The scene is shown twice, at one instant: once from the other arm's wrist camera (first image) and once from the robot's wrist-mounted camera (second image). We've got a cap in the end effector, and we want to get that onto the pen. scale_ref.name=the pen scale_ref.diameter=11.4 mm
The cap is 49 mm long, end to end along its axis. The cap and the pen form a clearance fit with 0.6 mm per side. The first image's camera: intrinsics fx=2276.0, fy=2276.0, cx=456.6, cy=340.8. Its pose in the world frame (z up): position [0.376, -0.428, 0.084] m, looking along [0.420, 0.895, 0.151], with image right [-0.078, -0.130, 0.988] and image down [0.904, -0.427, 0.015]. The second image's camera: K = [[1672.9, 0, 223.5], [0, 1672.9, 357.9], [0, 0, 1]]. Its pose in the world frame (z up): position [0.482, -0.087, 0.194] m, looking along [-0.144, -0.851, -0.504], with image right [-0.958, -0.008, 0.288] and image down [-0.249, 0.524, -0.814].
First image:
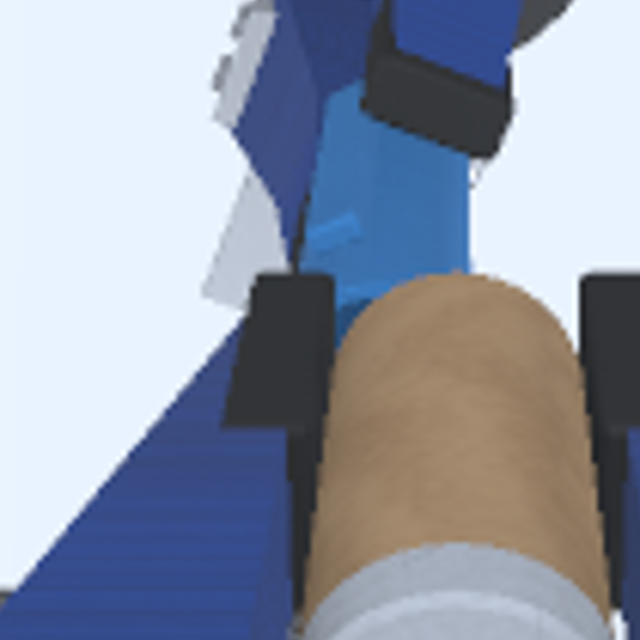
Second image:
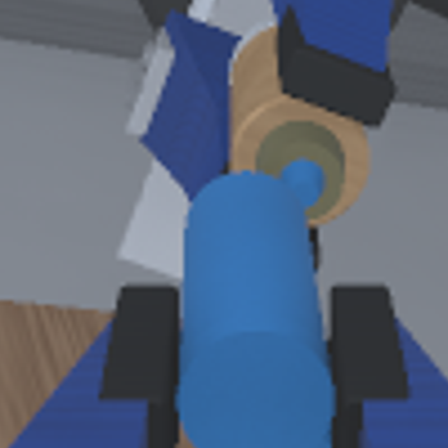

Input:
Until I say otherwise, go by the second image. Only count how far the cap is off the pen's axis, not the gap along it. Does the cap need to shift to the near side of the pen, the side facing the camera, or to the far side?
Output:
near
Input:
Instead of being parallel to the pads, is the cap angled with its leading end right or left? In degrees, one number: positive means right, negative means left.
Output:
-1
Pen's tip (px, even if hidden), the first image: (457, 318)
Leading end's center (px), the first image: (377, 373)
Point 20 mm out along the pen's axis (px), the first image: (457, 229)
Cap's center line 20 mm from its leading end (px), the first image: (385, 277)
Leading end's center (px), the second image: (246, 229)
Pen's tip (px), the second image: (304, 194)
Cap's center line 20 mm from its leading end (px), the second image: (249, 289)
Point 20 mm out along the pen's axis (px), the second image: (310, 251)
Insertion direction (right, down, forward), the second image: [0.01, -0.40, 0.92]
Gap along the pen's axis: 1.1 mm
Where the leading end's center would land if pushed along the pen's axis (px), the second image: (245, 226)
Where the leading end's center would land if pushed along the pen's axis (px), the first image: (376, 378)
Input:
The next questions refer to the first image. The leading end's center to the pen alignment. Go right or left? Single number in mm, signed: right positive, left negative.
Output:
6.0
